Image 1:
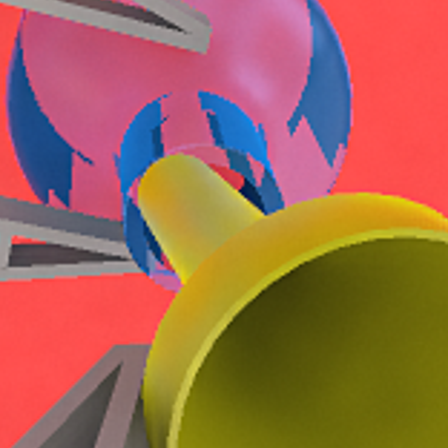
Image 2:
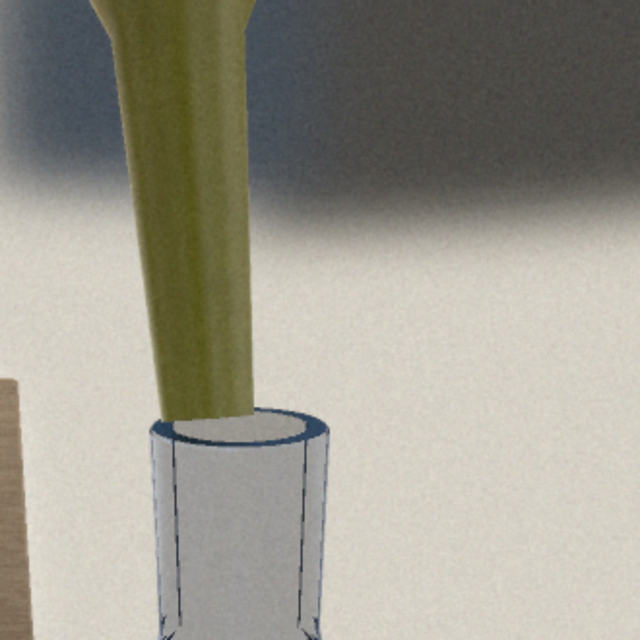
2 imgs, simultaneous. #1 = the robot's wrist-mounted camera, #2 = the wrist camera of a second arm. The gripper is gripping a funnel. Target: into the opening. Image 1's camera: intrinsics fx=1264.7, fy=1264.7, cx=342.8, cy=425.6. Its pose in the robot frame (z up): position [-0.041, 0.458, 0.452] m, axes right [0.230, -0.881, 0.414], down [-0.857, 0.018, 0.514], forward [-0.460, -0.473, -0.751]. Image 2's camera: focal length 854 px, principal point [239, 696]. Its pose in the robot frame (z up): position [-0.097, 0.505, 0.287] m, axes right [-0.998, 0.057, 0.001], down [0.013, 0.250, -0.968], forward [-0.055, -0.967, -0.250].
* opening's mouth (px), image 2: [239, 425]
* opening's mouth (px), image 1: [205, 223]
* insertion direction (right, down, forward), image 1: [-0.16, -0.49, 0.86]
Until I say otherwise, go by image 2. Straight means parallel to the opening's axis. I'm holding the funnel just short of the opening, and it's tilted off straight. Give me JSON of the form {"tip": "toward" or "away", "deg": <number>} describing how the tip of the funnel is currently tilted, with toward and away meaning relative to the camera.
{"tip": "toward", "deg": 11}
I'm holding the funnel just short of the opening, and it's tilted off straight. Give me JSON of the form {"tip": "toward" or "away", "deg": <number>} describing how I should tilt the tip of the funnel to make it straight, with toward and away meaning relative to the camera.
{"tip": "away", "deg": 11}
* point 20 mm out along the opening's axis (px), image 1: [216, 277]
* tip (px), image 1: [178, 194]
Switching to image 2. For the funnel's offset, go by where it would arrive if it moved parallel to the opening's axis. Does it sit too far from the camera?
No.
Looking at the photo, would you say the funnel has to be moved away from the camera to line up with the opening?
Yes
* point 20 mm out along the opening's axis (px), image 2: [239, 249]
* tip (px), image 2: [207, 418]
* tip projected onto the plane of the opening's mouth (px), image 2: [208, 434]
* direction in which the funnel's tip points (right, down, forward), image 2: [0.07, 0.94, 0.33]
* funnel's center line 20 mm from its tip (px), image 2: [193, 234]
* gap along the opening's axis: 0.002 m
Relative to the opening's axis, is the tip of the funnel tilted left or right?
right
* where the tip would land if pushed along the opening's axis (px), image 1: [177, 190]
